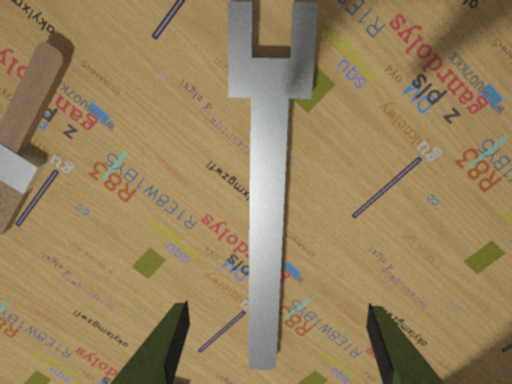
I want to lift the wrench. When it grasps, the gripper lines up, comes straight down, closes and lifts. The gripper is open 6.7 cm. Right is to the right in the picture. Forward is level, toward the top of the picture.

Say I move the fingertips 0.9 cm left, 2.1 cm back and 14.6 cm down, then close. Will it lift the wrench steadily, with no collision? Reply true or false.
true

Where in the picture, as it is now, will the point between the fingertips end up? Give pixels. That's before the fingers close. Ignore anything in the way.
[264, 203]
